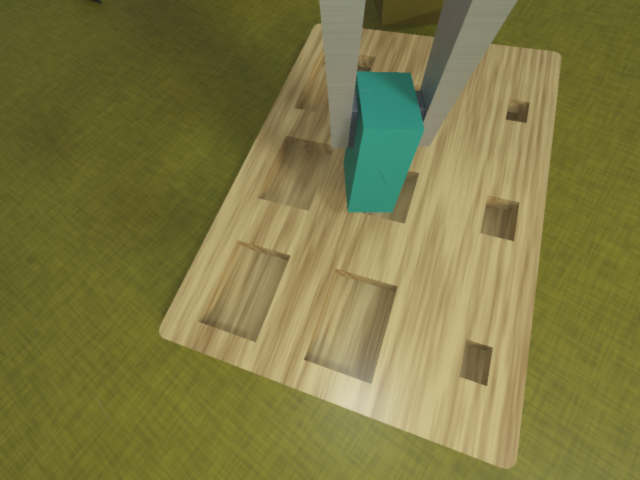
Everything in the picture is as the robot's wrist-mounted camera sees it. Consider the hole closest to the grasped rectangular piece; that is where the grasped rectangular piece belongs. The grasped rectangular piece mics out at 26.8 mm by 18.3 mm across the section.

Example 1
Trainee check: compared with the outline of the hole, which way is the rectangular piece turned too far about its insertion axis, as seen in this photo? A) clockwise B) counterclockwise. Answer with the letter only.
B

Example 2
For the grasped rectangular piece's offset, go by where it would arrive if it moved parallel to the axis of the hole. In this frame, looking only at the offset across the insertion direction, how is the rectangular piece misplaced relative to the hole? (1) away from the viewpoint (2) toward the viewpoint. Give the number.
2

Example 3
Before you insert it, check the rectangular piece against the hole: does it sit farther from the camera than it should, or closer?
Closer

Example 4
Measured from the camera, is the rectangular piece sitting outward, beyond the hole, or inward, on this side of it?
Inward

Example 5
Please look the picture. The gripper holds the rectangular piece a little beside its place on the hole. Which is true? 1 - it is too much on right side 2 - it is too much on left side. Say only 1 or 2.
2

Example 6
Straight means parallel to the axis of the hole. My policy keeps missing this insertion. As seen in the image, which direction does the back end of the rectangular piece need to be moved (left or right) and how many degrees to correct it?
Left, 7.7 degrees

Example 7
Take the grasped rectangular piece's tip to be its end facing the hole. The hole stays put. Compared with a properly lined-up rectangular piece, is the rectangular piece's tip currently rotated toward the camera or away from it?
The tip is rotated 6.0° toward the camera.

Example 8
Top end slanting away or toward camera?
away

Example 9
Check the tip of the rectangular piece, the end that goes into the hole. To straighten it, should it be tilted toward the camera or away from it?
Away from it
